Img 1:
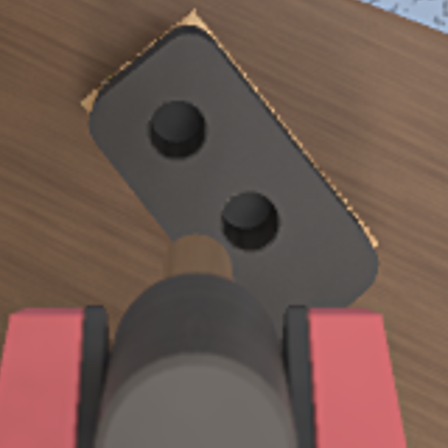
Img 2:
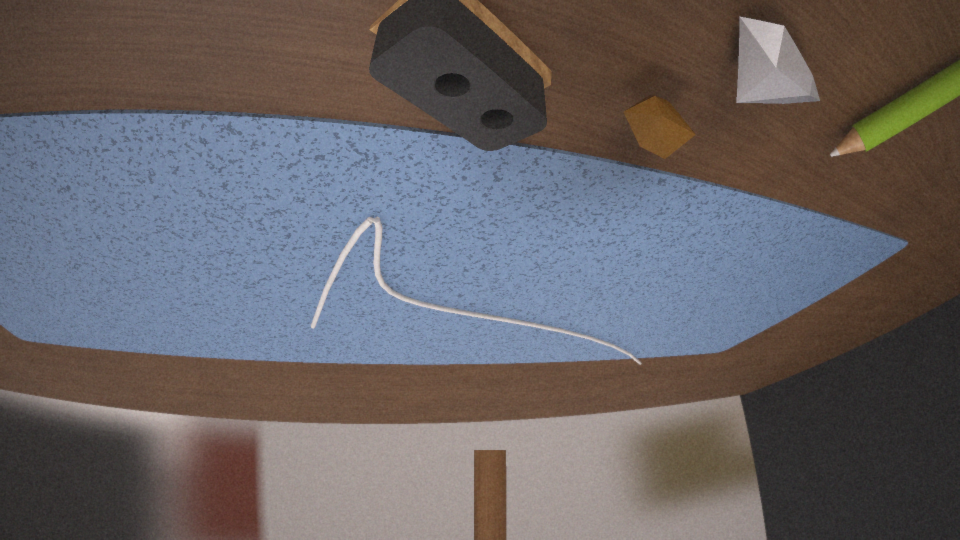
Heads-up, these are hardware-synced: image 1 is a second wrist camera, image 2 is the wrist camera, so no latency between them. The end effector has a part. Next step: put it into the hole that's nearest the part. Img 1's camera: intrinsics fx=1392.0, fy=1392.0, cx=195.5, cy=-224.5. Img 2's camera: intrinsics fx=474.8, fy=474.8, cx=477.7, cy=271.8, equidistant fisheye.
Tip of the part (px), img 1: [195, 271]
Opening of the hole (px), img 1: [177, 130]
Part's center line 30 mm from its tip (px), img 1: [195, 401]
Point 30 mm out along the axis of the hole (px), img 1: [178, 172]
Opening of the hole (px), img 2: [496, 120]
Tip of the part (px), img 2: [489, 450]
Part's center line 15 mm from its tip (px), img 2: [490, 524]
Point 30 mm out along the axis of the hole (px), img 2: [497, 226]
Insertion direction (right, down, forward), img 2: [0.01, -0.94, 0.35]
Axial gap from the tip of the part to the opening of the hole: 77.7 mm
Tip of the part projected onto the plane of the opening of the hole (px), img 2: [491, 123]
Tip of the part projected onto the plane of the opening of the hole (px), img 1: [187, 122]
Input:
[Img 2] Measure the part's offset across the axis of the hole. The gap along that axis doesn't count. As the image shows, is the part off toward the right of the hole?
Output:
No
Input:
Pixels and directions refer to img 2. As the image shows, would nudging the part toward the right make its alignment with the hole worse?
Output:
No
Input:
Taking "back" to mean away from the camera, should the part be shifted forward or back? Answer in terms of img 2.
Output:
forward
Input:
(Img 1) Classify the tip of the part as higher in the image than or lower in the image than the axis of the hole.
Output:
Higher
